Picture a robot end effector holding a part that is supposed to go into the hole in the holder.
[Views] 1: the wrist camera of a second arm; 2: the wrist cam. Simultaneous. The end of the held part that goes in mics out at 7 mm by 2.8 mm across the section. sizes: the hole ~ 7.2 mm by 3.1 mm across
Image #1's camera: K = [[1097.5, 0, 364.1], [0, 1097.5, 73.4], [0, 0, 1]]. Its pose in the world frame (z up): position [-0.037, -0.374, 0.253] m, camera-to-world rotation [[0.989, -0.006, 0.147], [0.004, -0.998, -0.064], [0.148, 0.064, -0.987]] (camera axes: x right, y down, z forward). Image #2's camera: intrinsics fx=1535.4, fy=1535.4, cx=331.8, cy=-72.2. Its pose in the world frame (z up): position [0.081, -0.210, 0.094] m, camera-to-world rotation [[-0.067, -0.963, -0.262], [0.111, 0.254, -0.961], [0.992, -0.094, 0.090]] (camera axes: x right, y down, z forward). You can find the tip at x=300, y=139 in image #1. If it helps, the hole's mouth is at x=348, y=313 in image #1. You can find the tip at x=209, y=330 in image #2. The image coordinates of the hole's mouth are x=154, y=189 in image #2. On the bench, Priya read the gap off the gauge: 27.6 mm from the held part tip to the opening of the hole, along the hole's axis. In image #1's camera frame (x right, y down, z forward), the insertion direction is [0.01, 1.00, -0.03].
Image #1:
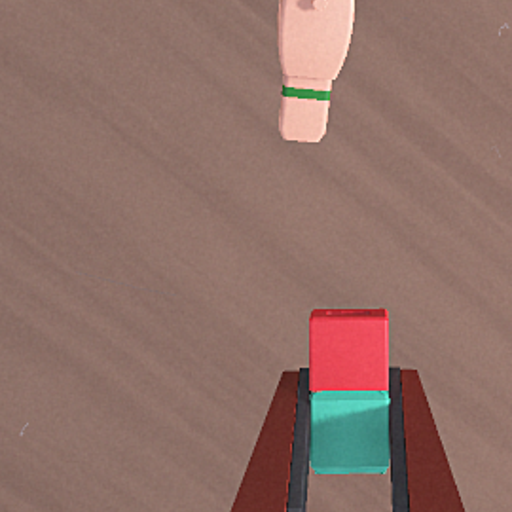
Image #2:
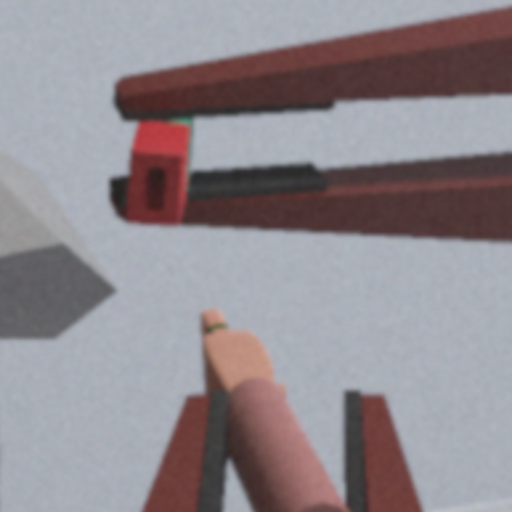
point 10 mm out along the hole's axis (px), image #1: x=348, y=249
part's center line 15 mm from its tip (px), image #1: x=312, y=40
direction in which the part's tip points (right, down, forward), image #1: [-0.13, 0.97, 0.21]
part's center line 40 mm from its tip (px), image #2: x=279, y=473
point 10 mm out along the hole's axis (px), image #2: x=148, y=219
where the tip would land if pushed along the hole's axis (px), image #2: x=221, y=235
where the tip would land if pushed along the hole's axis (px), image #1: x=302, y=326
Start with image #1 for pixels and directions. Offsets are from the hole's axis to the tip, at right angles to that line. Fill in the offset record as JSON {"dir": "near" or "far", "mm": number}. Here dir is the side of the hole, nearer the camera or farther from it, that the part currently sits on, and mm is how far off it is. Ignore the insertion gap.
{"dir": "near", "mm": 10.0}
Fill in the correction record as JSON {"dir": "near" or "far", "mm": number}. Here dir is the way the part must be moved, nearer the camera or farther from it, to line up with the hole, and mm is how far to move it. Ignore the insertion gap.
{"dir": "far", "mm": 10.0}
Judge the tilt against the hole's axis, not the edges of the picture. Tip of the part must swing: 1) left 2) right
2
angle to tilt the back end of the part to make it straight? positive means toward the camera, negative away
-14°
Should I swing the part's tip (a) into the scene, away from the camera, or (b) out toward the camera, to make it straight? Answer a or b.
b
